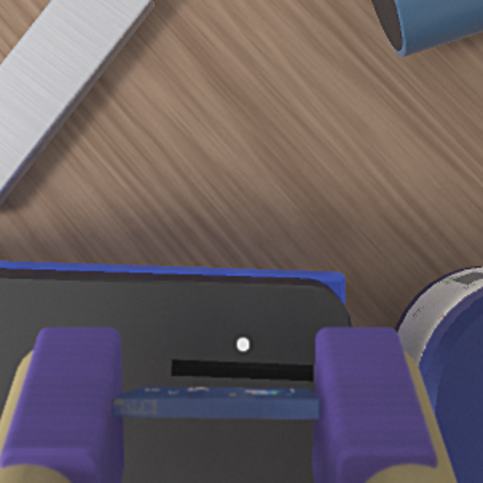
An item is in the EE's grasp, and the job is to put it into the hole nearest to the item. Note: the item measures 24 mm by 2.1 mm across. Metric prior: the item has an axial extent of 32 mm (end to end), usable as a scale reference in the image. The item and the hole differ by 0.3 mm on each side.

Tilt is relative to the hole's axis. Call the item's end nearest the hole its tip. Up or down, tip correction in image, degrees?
Up 6°
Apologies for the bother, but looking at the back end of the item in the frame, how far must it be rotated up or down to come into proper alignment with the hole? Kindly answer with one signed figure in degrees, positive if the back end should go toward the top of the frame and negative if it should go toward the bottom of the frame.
-6°
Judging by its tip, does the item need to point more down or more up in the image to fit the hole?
up
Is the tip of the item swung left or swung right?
It's swung left.
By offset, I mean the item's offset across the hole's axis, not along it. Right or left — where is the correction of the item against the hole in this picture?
Right
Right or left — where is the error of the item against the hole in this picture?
Left
